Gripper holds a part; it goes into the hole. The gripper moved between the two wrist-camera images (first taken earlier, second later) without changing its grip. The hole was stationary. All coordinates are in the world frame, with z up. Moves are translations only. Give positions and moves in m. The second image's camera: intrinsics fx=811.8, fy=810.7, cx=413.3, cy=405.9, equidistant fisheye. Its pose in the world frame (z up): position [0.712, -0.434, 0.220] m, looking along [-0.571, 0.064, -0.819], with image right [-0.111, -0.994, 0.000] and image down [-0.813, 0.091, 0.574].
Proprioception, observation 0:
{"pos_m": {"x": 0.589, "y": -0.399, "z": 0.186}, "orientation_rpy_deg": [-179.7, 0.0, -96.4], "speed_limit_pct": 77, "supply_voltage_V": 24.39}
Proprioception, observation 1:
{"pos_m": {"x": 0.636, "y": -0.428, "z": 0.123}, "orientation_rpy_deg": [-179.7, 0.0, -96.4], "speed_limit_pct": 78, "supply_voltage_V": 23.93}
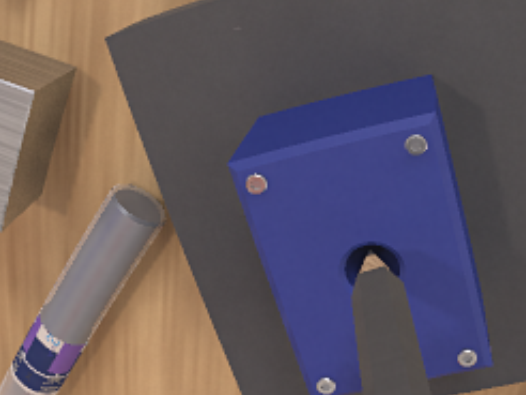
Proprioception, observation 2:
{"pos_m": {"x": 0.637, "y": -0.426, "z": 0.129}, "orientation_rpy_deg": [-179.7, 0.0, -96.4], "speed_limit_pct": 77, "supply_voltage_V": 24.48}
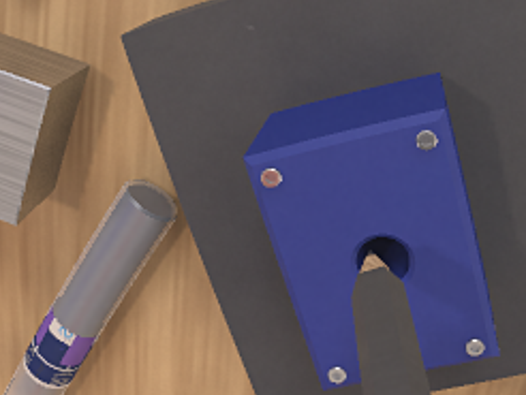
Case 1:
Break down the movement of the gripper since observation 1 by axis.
{"x": 0.001, "y": 0.002, "z": 0.006}
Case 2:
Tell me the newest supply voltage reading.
24.48 V
